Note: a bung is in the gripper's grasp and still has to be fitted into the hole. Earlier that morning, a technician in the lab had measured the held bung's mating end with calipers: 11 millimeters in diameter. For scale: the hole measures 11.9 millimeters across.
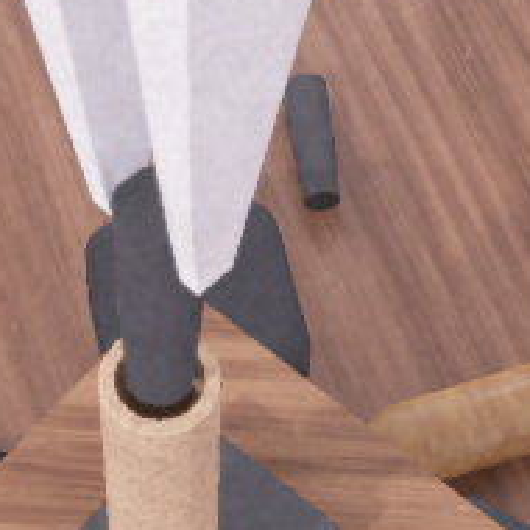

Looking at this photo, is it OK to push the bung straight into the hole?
Not yet. Swing the bung's rear end 9 degrees toward the camera, pivoting on its bottom. Then push it straight in.
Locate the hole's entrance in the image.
(159, 378)
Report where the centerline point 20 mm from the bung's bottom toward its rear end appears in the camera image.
(160, 281)
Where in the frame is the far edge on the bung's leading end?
(159, 349)
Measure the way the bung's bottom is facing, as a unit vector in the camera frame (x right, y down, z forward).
[-0.01, 0.68, 0.73]
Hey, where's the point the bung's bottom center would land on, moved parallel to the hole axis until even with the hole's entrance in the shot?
(160, 380)
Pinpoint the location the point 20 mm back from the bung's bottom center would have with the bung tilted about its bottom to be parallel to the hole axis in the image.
(158, 302)
